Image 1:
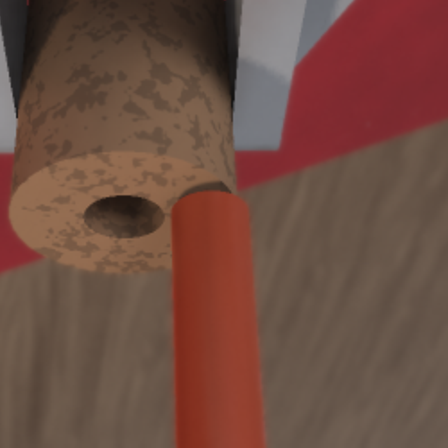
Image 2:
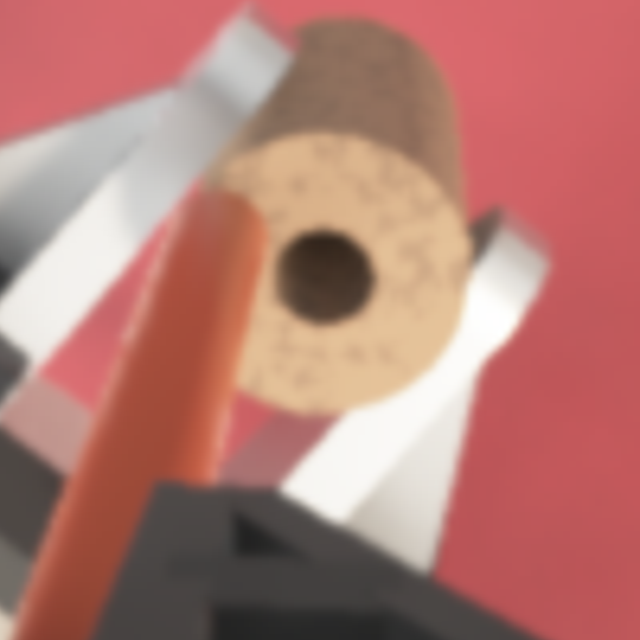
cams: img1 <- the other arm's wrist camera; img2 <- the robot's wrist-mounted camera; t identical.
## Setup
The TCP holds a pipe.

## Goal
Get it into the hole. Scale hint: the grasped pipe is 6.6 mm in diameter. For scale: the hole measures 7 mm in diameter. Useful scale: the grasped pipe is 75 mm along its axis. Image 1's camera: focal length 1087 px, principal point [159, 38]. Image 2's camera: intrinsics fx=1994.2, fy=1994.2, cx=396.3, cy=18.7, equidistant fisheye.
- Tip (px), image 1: [210, 212]
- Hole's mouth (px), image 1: [124, 217]
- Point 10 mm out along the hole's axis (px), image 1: [122, 325]
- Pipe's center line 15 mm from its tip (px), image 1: [218, 384]
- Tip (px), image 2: [218, 236]
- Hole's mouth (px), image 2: [324, 277]
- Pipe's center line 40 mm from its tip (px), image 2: [140, 491]
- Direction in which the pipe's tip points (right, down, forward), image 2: [0.01, -0.20, 0.98]
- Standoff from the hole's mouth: 1 mm
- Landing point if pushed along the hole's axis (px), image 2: [219, 232]
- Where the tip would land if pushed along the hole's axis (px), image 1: [209, 203]

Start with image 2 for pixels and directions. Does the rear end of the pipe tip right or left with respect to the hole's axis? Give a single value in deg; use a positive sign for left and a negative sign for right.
0

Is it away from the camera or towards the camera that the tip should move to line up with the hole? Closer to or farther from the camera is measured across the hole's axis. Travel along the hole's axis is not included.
Away

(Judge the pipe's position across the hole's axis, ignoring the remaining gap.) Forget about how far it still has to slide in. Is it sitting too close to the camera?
Yes

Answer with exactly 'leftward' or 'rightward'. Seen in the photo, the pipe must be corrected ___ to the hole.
rightward
